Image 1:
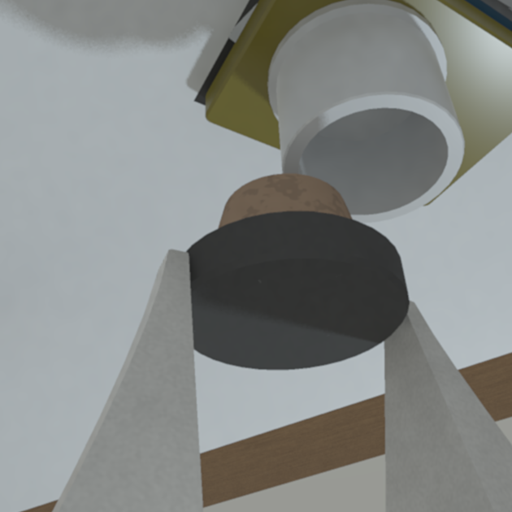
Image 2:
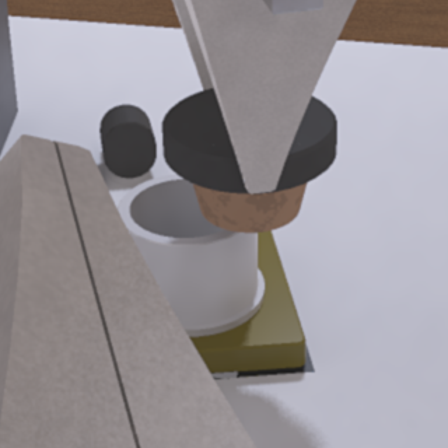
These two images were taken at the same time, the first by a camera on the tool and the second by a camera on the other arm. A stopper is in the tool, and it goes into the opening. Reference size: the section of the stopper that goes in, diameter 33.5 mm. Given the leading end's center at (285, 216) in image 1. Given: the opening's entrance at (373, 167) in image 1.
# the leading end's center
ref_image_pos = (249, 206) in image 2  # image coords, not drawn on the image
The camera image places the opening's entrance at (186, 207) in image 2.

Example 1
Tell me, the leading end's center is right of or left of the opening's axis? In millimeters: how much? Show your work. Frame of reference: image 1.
Leading end at (285, 216), opening at (373, 167)
Gap along the axis ≈ 6.9 mm
Pushed straight in, it lands at (283, 193)
Its miss has a component of 92.4 px left
Scale that way ≈ 4.38 px/mm
Offset = 92.4 / 4.38 = 21.1 mm
So: 21.1 mm left
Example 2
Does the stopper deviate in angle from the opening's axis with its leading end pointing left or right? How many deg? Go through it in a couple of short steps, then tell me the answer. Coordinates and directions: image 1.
Leading end at (285, 216)
20 mm back along its center line: (290, 291)
If it were straight, that would be at (290, 291)
The difference has a component of 0.0 px right
At about 4.85 px/mm, that's 0.0 / 4.85 = 0.0 mm
Its tail end leans asin(0.0 / 20) = 0° that way
So: 0°
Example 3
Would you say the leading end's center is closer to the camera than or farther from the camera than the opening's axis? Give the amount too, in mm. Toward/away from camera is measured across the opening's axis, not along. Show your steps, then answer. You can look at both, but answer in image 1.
Image 1: leading end at (285, 216), opening at (373, 167)
Image 2: leading end at (249, 206), opening at (186, 207)
Let g be the gap along the axis, d the offset away from image 1's camera, and s the offset to the right in image 1
s ≈ -21.1 mm
In image 1 it looks 6.5 mm out along the axis: 0.73 g + 0.68 d + 0.08 s = 6.5
In image 2 it looks 17.7 mm across the axis (right is positive): 0.73 d - 0.68 s = 17.7
Solving: g = 6.9 mm, d = 4.6 mm
So: 4.6 mm farther
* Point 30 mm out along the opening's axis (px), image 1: (395, 279)
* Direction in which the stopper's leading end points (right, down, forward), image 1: [-0.09, -0.82, 0.56]
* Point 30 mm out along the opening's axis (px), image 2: (182, 115)
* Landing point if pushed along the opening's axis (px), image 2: (250, 227)
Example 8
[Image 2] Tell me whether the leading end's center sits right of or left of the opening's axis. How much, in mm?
18.1 mm right
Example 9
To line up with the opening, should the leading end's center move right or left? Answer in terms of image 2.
Left
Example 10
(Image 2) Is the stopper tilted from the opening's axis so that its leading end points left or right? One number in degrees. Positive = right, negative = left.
0
